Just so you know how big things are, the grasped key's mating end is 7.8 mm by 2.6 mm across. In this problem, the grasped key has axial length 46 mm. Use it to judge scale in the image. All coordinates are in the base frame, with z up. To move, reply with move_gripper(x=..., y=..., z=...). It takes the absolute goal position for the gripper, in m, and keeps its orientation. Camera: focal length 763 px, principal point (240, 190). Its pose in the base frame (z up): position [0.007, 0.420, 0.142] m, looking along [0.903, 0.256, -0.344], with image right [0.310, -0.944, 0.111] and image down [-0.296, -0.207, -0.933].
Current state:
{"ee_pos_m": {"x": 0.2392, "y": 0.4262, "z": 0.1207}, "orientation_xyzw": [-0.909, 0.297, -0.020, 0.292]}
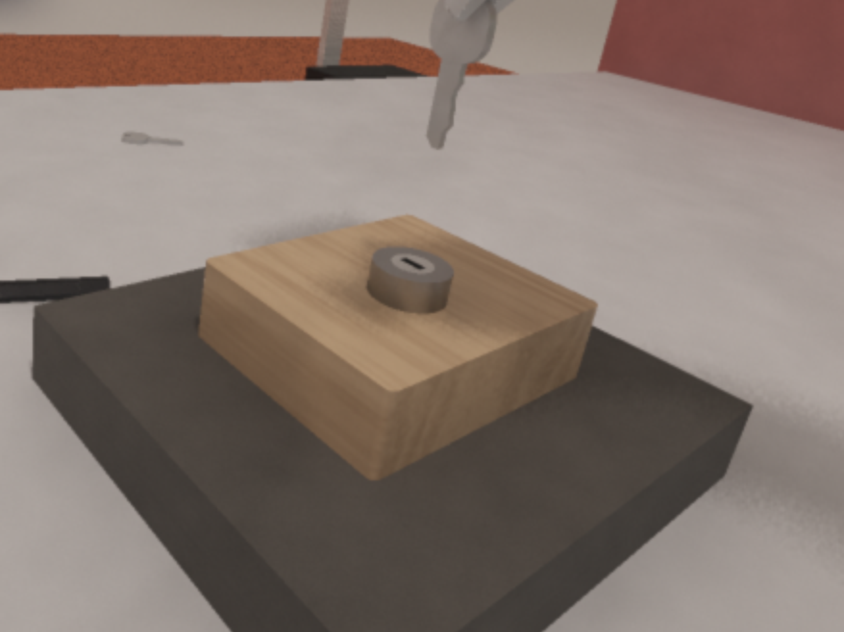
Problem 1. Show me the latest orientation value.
[-0.909, 0.297, -0.020, 0.292]
